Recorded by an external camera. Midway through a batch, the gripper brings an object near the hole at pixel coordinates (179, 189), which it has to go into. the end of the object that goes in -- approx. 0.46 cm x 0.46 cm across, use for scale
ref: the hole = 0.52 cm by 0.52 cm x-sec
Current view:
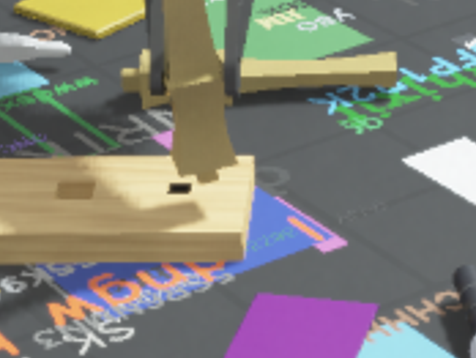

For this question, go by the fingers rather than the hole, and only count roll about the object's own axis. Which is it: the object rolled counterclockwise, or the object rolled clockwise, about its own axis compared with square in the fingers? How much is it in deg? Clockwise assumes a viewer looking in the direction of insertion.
Can't tell exactly from this view: somewhere between 15° clockwise and 48° counterclockwise. A closer look or another angle would help.
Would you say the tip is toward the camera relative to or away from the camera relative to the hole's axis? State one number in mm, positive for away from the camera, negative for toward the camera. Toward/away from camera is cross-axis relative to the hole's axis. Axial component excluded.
-7.2
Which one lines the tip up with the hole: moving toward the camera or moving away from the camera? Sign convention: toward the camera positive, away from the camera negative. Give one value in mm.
-7.2
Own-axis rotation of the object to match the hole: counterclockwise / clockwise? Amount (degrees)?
Hard to tell from this view: somewhere between 39° clockwise and 24° counterclockwise. I'd look again from closer, or from another side.
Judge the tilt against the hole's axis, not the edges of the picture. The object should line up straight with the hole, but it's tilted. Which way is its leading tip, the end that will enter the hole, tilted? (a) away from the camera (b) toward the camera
a
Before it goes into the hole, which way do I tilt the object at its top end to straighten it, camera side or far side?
Far side
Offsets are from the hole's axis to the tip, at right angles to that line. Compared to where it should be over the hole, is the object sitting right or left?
right
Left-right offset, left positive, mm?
-6.3 mm
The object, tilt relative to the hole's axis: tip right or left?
right
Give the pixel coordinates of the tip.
(206, 178)
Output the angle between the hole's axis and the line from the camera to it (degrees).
62
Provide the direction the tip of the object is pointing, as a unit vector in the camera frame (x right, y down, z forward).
[0.08, 0.81, 0.57]
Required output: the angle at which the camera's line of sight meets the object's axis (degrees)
57
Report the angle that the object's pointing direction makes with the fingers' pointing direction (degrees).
57
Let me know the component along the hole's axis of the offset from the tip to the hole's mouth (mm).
6.1
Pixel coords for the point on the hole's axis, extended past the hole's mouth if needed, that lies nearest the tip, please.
(177, 165)
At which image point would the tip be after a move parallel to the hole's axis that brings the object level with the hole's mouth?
(208, 201)
